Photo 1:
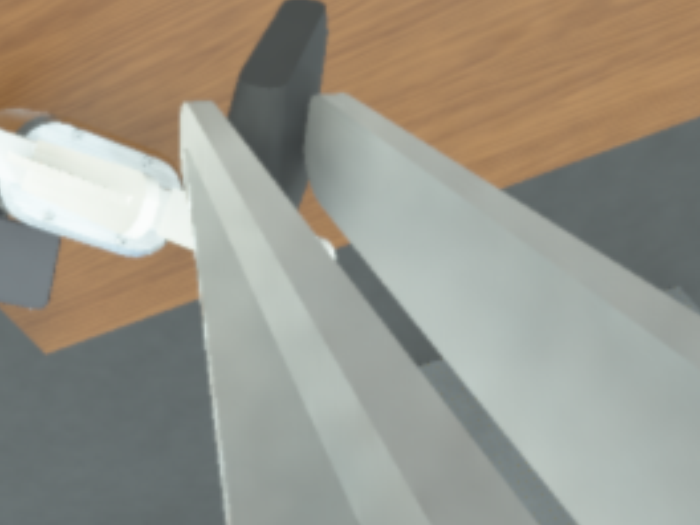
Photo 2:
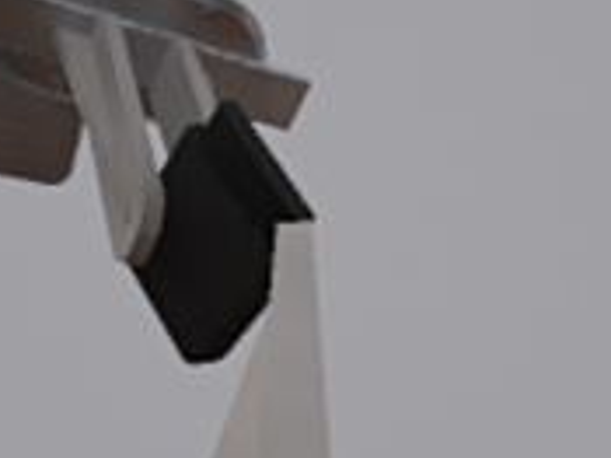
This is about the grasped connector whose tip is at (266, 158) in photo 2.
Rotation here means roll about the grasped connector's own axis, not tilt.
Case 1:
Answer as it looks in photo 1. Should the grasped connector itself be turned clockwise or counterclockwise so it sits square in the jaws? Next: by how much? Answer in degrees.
Counterclockwise, 28 degrees

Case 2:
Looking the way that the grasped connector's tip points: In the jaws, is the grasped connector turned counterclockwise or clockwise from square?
Clockwise

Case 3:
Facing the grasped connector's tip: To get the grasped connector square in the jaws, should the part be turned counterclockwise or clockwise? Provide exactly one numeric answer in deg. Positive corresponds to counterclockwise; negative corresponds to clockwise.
-28
